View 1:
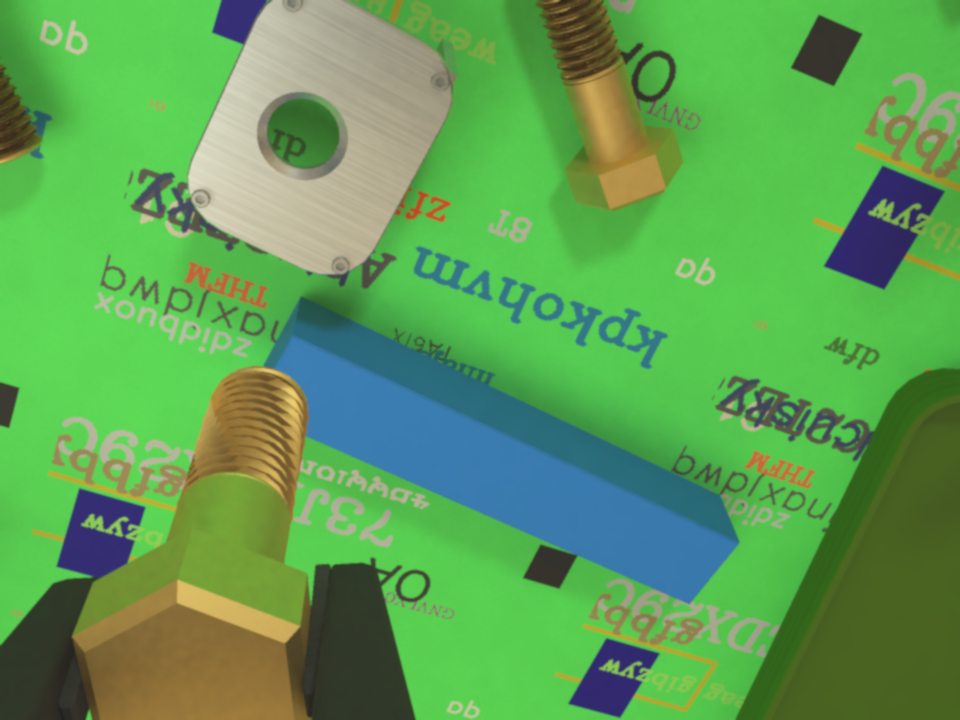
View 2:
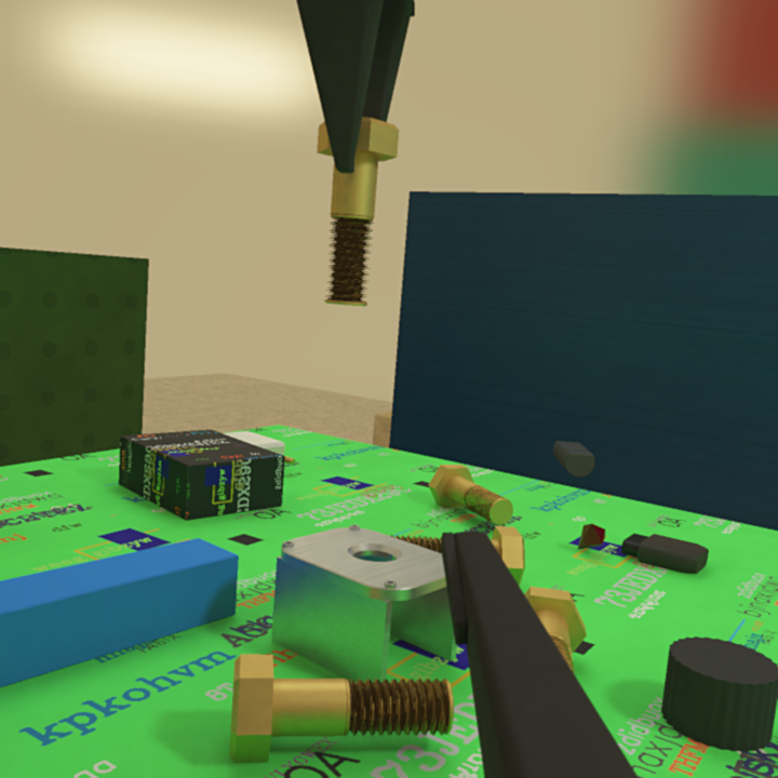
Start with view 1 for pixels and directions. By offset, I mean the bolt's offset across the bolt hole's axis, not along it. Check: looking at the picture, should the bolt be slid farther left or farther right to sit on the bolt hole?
Farther left
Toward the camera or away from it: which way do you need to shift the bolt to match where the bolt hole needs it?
Toward
